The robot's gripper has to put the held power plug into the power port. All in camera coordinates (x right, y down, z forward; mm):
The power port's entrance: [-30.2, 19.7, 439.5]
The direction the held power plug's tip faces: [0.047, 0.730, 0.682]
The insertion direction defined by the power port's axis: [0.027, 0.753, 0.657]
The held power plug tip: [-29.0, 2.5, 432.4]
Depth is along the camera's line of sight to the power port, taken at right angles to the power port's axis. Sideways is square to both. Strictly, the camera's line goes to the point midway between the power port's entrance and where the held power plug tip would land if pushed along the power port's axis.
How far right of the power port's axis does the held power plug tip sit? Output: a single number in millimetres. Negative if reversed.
2.3
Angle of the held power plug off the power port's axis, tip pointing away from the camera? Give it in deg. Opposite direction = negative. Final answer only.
2
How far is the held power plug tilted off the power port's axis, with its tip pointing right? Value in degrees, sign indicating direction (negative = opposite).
1
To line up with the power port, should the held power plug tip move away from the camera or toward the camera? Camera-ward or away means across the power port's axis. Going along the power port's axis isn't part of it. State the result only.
Toward
